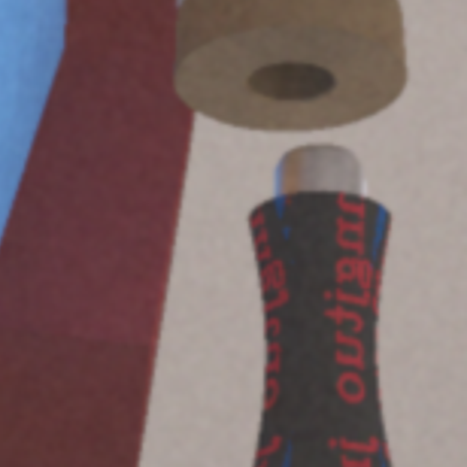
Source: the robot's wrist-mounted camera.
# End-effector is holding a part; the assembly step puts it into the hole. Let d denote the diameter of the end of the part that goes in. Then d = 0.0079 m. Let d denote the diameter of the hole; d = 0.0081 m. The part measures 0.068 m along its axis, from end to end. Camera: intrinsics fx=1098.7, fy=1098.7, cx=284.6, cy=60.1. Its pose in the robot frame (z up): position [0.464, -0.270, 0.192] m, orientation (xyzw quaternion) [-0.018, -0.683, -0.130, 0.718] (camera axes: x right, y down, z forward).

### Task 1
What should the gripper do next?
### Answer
Swing the part's tail end 3° away from the viewer, pivoting on its leading end. Shift the part 0.24 cm to the left and 0.17 cm away from the viewer. Then push it straight in.

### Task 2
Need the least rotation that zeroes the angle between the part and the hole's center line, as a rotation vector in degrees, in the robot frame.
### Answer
[1, -1, 3]

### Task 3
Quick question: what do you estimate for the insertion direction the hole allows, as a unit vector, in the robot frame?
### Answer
[-0.65, -0.75, -0.12]
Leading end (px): [319, 161]
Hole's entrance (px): [291, 84]
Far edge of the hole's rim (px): [291, 103]
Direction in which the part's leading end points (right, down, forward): [0.01, -0.85, 0.52]
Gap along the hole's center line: 0.86 cm
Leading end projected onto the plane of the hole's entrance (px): [316, 75]
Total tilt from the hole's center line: 4°
